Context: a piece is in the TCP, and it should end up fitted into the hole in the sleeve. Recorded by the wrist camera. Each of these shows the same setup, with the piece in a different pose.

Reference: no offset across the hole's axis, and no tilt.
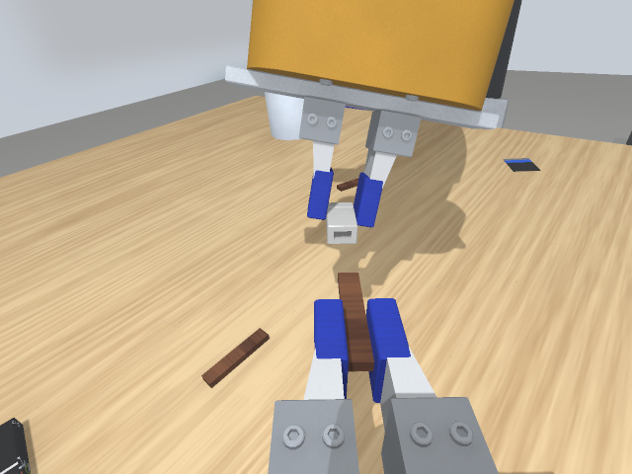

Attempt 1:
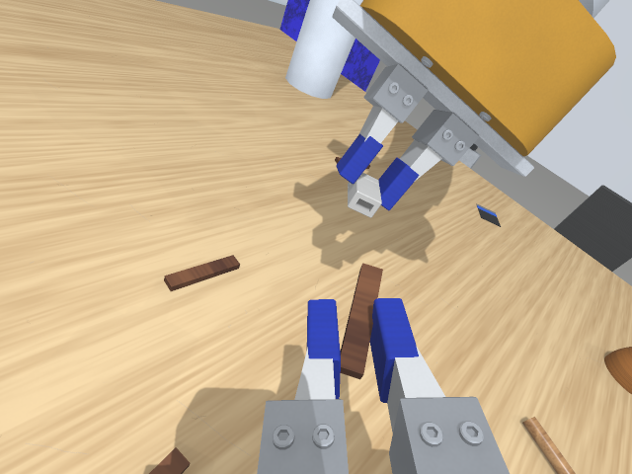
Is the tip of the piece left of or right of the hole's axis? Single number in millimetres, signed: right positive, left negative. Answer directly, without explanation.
1
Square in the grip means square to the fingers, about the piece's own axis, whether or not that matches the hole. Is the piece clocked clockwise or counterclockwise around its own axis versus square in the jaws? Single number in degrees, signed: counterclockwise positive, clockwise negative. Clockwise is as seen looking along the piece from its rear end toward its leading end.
-9
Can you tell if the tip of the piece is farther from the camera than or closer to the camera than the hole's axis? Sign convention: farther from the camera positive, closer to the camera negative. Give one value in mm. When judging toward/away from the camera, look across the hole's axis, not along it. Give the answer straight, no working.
1
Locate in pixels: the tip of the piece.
(371, 269)
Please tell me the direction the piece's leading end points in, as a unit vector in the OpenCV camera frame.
[0.26, -0.70, 0.66]

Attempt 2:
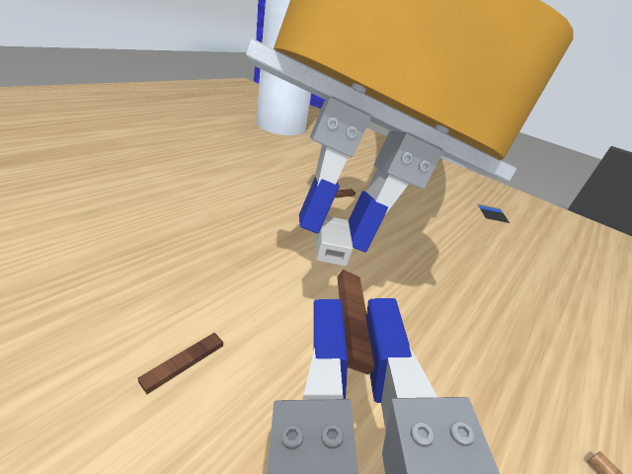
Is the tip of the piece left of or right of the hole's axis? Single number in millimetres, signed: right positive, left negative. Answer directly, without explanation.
4
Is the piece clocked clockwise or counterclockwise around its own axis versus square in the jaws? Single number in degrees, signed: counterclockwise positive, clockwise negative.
-30
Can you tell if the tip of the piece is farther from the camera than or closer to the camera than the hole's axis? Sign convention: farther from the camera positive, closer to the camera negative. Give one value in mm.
1
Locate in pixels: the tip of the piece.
(348, 276)
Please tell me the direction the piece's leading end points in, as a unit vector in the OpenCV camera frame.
[-0.01, -0.55, 0.83]
